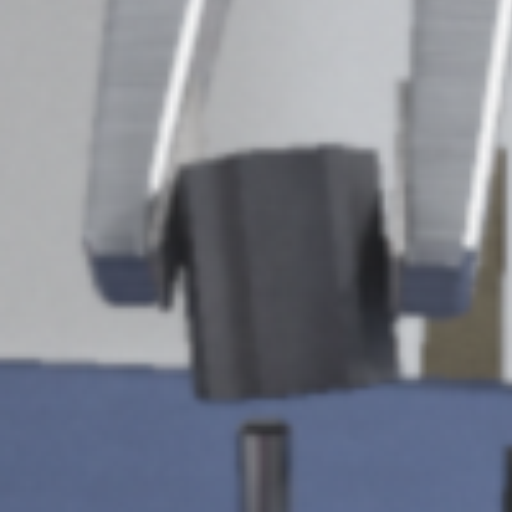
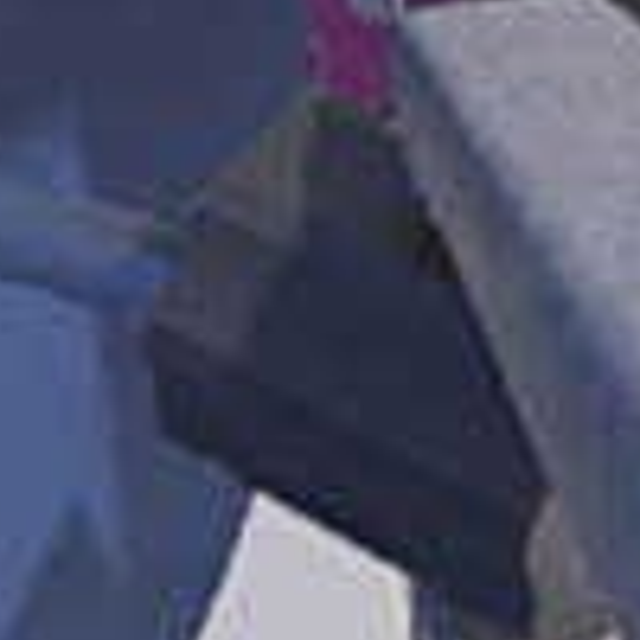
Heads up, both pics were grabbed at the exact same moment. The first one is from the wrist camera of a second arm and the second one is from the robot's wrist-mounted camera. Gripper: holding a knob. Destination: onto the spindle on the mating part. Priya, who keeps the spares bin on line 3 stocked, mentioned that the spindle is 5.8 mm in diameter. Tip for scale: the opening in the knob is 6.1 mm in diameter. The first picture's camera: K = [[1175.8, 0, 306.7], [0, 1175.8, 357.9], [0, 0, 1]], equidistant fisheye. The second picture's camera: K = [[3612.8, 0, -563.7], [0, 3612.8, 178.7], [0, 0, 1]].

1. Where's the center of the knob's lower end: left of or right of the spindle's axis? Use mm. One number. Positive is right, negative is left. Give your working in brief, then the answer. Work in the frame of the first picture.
Leading end at [297, 390], spindle at [264, 420]
Gap along the axis ≈ 3.0 mm
Pushed straight on, it lands at [297, 419]
Its miss has a component of 32.9 px right
Scale that way ≈ 9.82 px/mm
Offset = 32.9 / 9.82 = 3.4 mm
=> +3.4

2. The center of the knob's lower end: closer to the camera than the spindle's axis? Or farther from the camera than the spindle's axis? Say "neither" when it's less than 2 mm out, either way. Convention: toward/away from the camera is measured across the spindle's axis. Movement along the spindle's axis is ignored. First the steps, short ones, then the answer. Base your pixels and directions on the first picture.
The first picture: leading end at [297, 390], spindle at [264, 420]
The second picture: leading end at [271, 266], spindle at [232, 296]
Let g be the gap along the axis, d the offset away from the first picture's camera, and s the offset to the right in the first picture
s ≈ 3.3 mm
In the first picture it looks 3.0 mm out along the axis: 0.98 g + 0.21 d = 3.0
In the second picture it looks -2.1 mm across the axis (down is positive): 0.67 d - 0.74 s = -2.1
Solving: g = 3.0 mm, d = 0.5 mm
=> neither

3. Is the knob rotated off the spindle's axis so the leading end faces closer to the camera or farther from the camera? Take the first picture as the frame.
Closer

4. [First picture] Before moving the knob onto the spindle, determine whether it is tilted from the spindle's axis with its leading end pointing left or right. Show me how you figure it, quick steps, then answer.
Leading end at [297, 390]
20 mm back along its center line: [277, 195]
If it were straight, that would be at [296, 193]
The difference has a component of 18.8 px left
At about 9.93 px/mm, that's 18.8 / 9.93 = 1.9 mm
Its tail end leans asin(1.9 / 20) = 5° that way, so its leading end points right
=> Right
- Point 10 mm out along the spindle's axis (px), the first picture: [263, 323]
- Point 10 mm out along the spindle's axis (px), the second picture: [399, 349]
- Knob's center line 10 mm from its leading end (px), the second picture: [429, 347]
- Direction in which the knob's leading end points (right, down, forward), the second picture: [-0.65, -0.39, 0.65]
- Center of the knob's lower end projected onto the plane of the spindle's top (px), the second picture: [222, 251]

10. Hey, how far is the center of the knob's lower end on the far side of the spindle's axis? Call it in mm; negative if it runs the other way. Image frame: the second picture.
-2.6

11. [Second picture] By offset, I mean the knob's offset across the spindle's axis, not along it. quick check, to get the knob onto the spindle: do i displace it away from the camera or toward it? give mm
away from the camera, 2.6 mm
